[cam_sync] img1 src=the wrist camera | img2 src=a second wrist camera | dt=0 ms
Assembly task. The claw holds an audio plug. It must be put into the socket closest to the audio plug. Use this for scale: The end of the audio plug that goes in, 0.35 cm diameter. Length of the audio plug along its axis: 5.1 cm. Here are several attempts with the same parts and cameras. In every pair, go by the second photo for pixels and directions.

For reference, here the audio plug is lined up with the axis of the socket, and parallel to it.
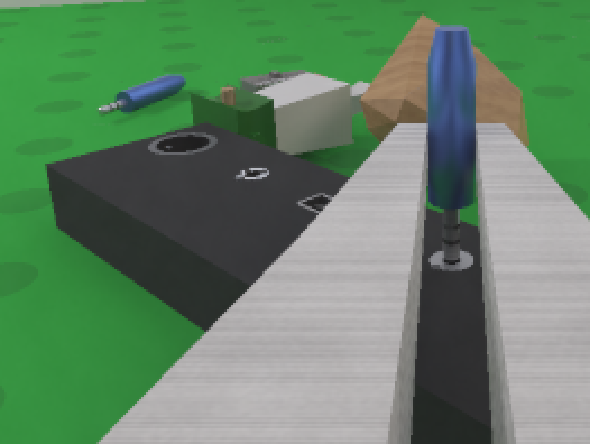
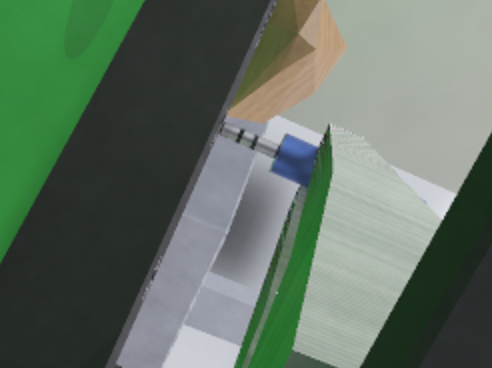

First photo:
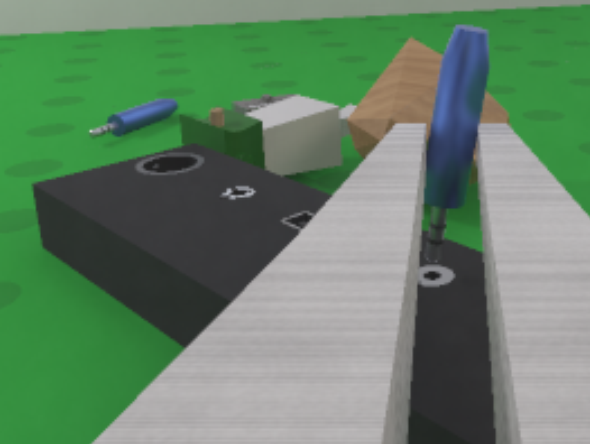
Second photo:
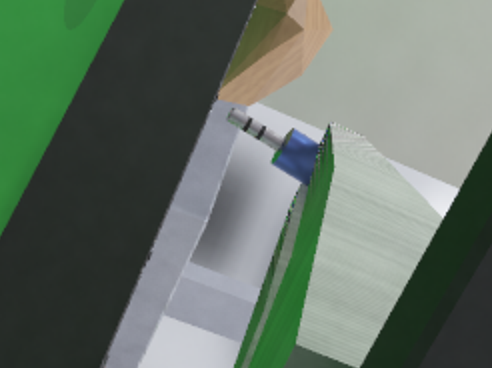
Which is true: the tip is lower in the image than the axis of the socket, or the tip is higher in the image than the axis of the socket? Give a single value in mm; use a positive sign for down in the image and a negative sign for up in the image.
0.0
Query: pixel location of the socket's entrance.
(212,106)
